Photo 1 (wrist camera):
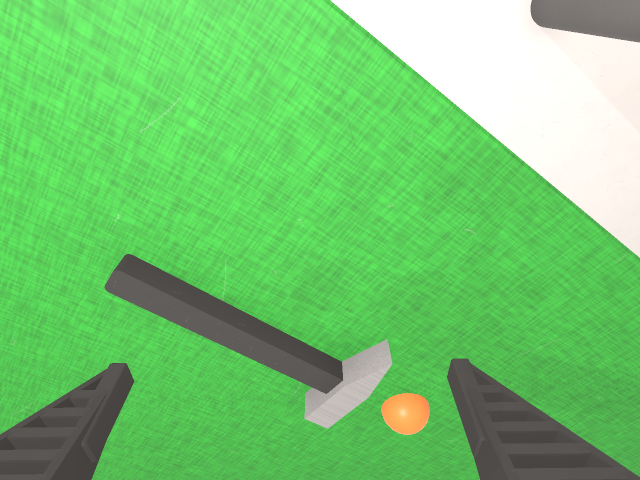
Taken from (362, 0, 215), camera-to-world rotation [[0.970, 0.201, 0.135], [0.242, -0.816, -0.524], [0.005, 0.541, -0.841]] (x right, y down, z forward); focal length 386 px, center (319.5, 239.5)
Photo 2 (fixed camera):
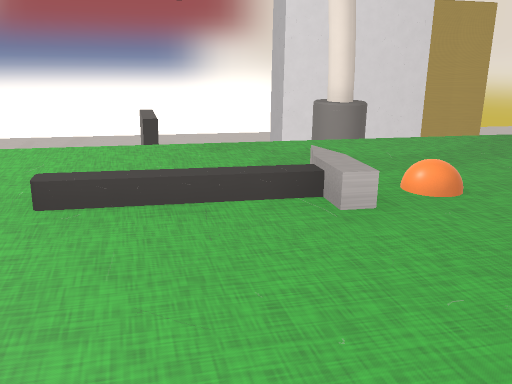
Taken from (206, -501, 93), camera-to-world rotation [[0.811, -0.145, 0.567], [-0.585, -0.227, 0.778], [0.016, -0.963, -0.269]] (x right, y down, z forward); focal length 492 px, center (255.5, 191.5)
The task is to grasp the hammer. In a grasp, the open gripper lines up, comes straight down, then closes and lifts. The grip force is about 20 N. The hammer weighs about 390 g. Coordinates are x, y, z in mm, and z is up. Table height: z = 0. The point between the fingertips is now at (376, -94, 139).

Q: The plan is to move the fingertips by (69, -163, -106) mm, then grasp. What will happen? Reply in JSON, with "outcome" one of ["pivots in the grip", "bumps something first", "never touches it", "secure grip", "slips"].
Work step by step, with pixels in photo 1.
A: Open fingertips: (281, 406) and (404, 405)
Their height above the table: 33 mm
Way in: clear.
Between the pads: nothing. They close 9 mm short of it.
Answer: {"outcome": "never touches it"}
